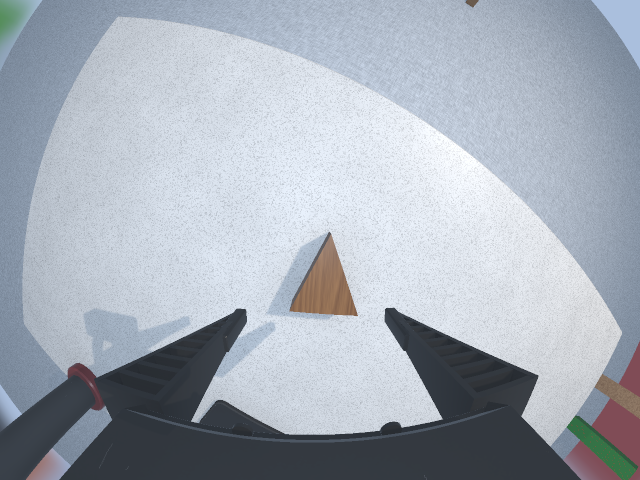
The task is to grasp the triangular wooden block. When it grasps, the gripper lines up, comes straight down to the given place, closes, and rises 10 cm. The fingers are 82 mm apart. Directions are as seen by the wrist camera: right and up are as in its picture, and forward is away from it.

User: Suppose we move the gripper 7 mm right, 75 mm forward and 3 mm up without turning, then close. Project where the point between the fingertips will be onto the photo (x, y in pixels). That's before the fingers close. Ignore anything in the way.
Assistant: [324, 288]

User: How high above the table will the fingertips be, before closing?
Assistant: 29 mm

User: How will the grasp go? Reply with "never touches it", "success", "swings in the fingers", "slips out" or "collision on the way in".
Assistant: success

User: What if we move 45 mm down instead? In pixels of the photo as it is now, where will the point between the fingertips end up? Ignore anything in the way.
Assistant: [316, 382]

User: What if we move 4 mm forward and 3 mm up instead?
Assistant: [315, 310]

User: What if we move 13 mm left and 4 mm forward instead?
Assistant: [294, 315]

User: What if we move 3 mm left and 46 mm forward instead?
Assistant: [312, 299]

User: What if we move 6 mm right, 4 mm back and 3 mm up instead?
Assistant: [326, 314]

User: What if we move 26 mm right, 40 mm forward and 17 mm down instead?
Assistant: [351, 321]

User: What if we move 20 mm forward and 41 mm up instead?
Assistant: [316, 246]

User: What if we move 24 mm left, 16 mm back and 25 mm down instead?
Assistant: [271, 366]
